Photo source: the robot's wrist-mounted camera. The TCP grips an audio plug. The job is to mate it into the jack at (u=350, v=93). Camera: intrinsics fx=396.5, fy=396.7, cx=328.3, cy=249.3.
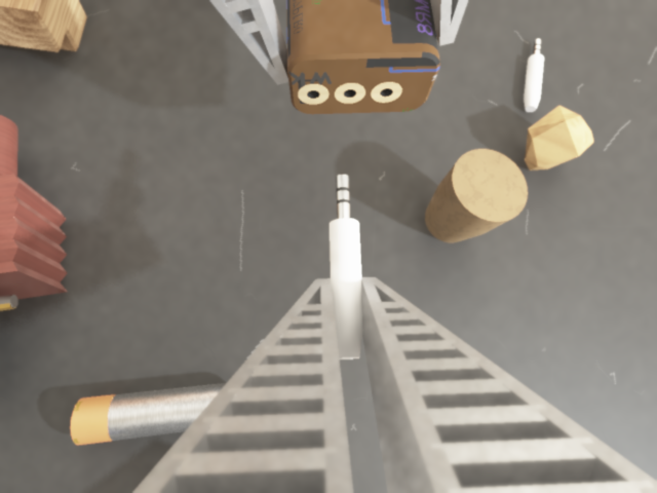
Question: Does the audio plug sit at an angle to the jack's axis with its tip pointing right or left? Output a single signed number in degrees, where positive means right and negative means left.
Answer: 1
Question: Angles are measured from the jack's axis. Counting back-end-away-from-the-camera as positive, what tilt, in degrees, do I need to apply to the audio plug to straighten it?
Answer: 2 degrees
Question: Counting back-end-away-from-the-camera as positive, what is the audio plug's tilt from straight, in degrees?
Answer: -2 degrees
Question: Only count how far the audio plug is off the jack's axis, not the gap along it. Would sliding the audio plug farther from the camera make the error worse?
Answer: No
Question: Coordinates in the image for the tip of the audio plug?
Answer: [342, 175]
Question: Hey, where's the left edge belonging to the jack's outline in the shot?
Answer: [343, 94]
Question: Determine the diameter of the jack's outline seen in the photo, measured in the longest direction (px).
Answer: 13
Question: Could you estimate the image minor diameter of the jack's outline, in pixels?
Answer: 9
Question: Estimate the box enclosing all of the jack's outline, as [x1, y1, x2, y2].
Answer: [343, 89, 356, 97]
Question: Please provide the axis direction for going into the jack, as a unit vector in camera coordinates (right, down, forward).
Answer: [-0.04, -0.96, 0.28]
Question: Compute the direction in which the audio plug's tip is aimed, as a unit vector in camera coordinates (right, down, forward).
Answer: [-0.02, -0.95, 0.31]
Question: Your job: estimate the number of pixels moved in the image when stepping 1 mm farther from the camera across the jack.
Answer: 2.2
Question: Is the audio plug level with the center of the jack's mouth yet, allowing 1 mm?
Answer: no
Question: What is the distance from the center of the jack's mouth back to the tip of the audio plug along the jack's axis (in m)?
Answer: 0.027
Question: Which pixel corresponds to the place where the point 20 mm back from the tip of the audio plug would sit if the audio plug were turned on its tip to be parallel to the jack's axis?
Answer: [346, 246]
